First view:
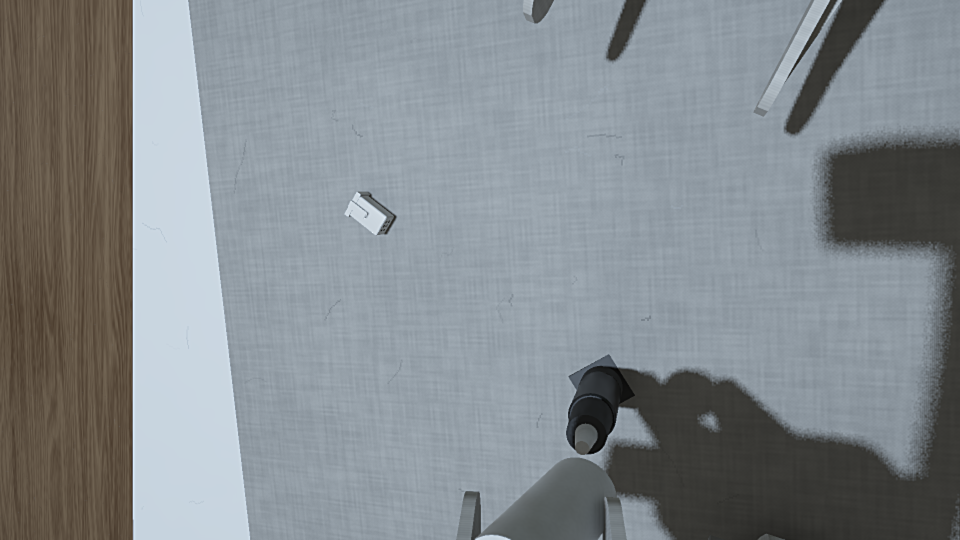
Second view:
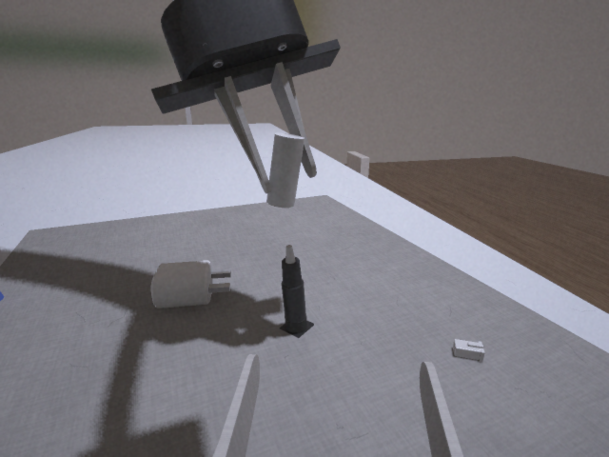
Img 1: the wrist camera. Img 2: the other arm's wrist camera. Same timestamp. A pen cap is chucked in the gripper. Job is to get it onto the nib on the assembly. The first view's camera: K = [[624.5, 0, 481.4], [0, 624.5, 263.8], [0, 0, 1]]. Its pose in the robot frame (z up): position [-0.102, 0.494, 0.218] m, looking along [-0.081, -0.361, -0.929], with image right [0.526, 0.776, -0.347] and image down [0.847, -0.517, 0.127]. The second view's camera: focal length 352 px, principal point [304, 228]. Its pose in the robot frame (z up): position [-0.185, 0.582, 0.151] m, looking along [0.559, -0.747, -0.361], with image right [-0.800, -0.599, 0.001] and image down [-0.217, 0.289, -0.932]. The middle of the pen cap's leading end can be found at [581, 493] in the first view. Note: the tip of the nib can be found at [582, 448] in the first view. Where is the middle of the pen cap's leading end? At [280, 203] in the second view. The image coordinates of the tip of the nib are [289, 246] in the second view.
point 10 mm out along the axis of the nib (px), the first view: [577, 462]
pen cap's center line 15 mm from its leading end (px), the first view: [555, 523]
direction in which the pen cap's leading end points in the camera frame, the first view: [0.48, -0.07, 0.88]
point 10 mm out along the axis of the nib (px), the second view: [287, 231]
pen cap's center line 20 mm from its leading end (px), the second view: [285, 168]
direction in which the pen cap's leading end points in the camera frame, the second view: [-0.15, 0.92, 0.36]
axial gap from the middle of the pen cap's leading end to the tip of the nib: 29.0 mm
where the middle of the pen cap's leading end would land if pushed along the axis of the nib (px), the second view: [284, 247]
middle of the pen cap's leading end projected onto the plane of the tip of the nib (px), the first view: [593, 446]
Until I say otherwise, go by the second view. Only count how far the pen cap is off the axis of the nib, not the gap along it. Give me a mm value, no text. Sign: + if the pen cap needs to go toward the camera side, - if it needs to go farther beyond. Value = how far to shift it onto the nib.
-1.5
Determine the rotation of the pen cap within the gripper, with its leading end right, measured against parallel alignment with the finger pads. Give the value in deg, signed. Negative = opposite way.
-23.0
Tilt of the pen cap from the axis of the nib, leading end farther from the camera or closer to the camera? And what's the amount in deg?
3.6 degrees closer
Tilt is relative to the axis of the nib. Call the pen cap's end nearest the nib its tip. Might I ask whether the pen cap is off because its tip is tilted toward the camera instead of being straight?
Yes
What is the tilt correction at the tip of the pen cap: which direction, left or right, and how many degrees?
Right, 12.8°
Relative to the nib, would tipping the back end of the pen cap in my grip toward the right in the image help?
No
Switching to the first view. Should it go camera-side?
No.
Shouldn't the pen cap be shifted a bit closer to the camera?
No
